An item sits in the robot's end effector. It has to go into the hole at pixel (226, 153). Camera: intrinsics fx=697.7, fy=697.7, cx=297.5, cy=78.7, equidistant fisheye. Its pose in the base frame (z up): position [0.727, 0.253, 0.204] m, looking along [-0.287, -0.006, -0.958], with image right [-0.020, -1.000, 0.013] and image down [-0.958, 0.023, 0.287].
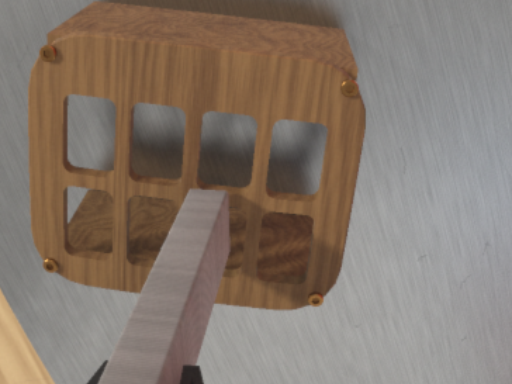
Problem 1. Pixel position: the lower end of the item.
x=209, y=221
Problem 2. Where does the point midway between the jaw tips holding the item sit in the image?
x=152, y=372
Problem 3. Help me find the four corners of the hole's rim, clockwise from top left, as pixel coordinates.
x=202, y=110, x=258, y=116, x=249, y=195, x=195, y=189
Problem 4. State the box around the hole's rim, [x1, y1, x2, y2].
[195, 110, 258, 195]
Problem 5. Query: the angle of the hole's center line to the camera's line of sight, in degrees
23.4
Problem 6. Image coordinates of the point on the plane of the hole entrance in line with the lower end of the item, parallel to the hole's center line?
x=210, y=217
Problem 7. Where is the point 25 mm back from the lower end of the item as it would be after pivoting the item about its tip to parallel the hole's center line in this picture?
x=198, y=274
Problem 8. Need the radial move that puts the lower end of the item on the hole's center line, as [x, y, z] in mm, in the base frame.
[17.5, -5.0, 0.0]
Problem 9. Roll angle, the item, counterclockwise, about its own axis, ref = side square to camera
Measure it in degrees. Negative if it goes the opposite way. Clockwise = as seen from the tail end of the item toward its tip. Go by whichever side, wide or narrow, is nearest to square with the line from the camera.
20.2
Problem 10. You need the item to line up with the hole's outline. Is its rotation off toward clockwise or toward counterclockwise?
It's off toward counterclockwise.
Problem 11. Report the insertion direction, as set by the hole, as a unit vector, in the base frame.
[0.00, 0.00, -1.00]
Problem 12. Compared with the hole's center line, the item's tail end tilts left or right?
left
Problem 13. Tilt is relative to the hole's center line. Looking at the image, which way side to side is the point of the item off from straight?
Right
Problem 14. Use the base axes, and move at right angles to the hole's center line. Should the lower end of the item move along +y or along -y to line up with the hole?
-y
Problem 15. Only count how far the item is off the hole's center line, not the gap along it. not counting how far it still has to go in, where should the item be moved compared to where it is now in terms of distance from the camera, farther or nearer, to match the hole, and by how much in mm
nearer, 18.2 mm
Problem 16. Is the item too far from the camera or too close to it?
Too far from the camera, by 18.2 mm.
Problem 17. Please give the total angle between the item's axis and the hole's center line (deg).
4.2
